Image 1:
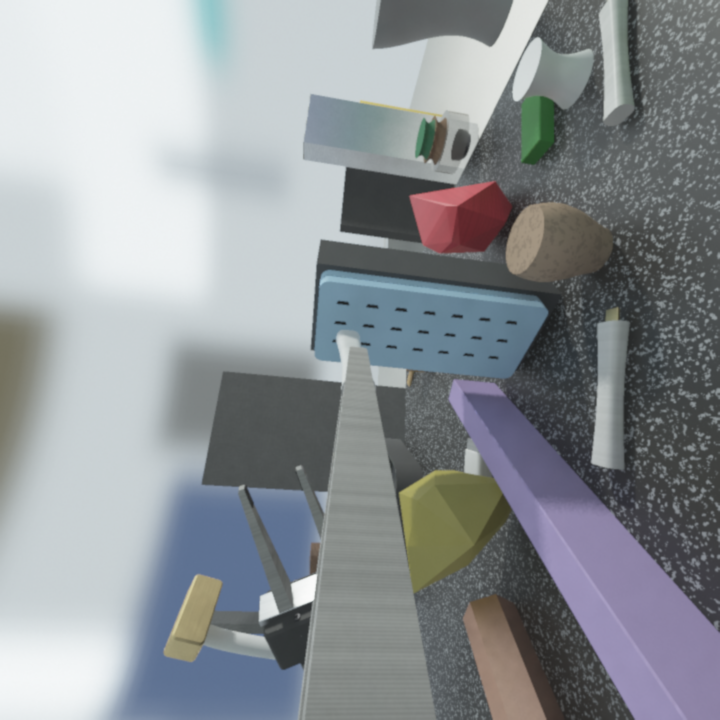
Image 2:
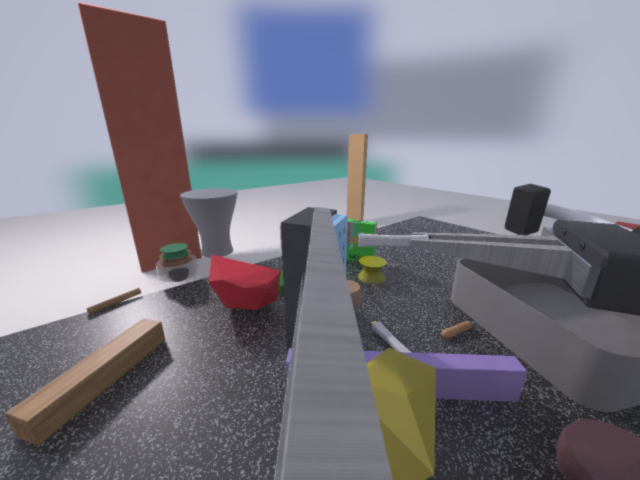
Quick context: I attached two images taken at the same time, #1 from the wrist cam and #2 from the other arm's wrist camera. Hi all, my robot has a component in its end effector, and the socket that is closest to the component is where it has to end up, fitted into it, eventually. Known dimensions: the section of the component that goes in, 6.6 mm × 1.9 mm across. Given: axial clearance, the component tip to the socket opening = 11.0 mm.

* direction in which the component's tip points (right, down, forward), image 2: [-1.00, -0.02, -0.02]
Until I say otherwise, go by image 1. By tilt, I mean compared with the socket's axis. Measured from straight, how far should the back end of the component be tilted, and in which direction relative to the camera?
21°, away from the camera
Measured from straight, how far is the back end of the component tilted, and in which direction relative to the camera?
21°, toward the camera
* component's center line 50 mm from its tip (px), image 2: (406, 240)
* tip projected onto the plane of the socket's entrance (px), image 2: (340, 238)
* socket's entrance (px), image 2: (340, 234)
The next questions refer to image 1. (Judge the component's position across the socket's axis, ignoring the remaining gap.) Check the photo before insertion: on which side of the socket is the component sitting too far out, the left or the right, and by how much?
The right, 3.9 mm
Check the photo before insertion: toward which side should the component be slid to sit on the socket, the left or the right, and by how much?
The left, 3.9 mm
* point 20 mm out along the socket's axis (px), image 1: (339, 345)
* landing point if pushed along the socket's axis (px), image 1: (347, 323)
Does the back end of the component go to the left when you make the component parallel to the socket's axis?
yes
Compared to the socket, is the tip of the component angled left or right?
Left.
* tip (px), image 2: (351, 239)
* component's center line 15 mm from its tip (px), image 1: (349, 343)
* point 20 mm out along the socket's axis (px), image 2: (361, 237)
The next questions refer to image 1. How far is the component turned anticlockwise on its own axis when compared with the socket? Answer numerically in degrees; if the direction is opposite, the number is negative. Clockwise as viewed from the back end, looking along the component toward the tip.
-1
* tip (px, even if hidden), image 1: (347, 335)
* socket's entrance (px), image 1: (340, 322)
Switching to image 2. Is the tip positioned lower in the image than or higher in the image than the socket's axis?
lower
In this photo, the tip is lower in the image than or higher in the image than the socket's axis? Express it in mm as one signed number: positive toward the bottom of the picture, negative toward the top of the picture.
3.6
